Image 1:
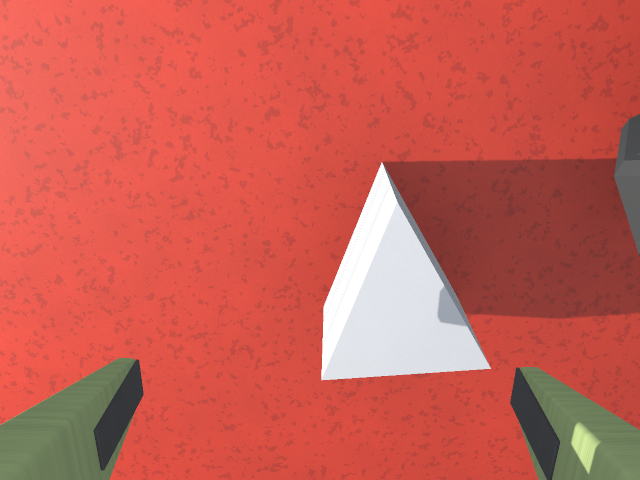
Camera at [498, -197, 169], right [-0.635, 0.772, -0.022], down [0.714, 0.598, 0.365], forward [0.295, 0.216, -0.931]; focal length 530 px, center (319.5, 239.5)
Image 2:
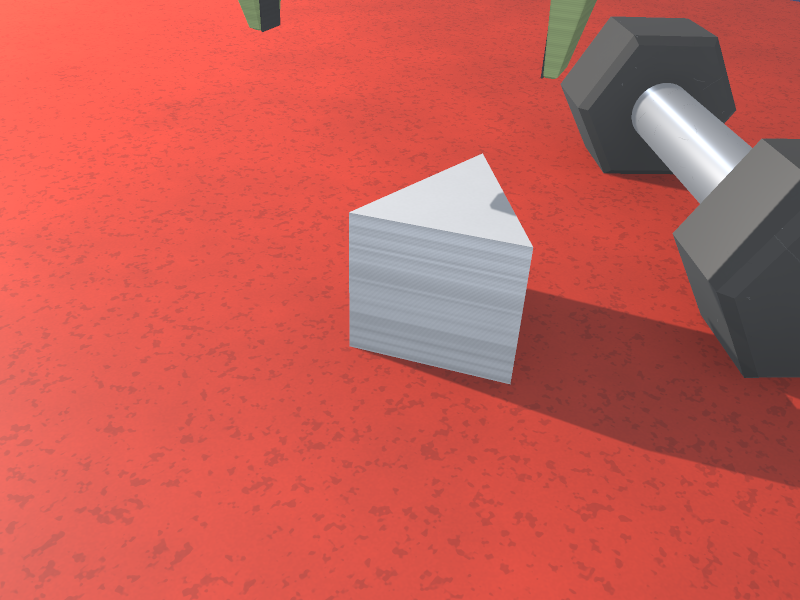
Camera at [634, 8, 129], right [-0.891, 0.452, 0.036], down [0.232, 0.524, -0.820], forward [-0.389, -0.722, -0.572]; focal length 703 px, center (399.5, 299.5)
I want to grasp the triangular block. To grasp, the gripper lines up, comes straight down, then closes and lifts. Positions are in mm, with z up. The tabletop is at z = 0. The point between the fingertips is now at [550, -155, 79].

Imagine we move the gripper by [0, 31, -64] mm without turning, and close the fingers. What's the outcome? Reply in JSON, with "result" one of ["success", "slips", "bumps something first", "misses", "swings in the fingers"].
{"result": "success"}
